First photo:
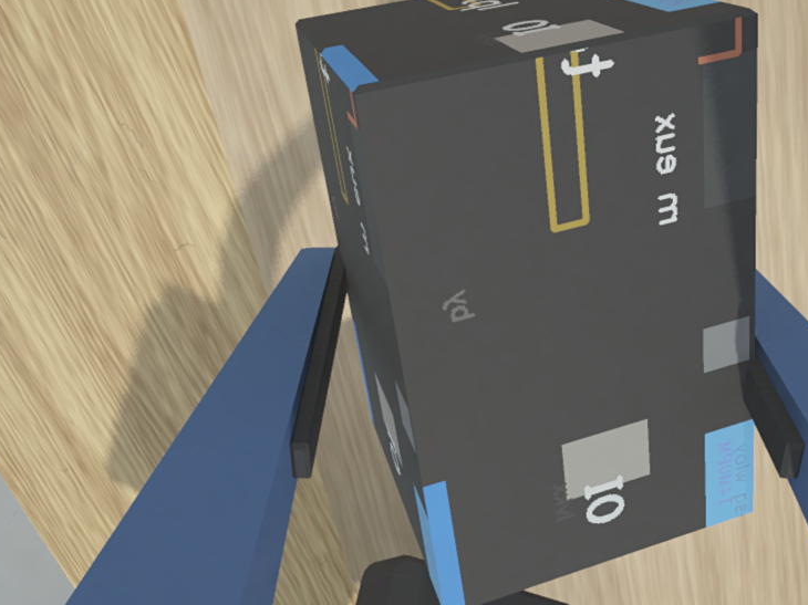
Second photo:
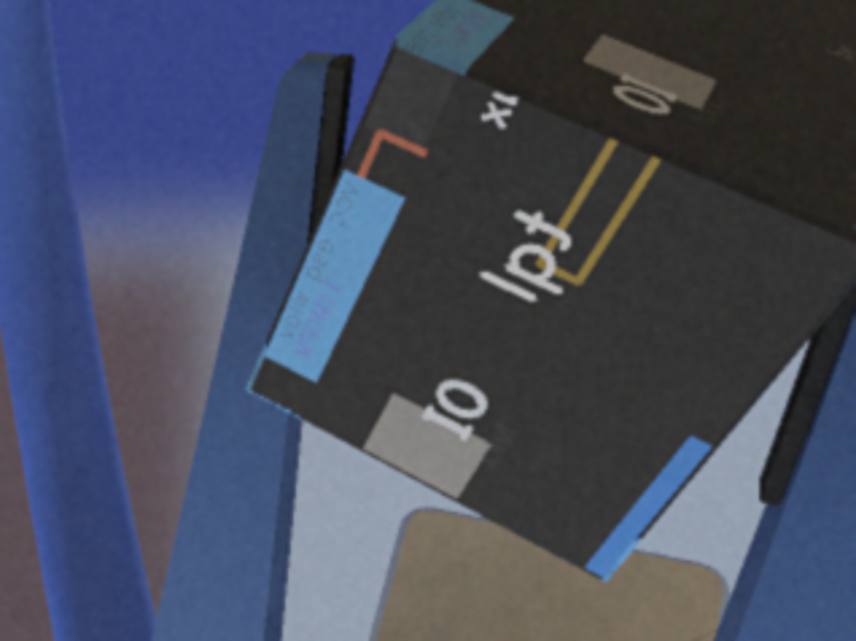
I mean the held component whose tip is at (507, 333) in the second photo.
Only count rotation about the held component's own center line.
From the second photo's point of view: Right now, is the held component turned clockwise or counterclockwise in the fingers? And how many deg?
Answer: 16.7° clockwise
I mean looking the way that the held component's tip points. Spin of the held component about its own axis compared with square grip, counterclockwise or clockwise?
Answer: counterclockwise
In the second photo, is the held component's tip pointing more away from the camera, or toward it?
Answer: toward
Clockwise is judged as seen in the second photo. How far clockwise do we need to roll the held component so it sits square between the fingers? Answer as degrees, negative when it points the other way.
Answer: -16.7
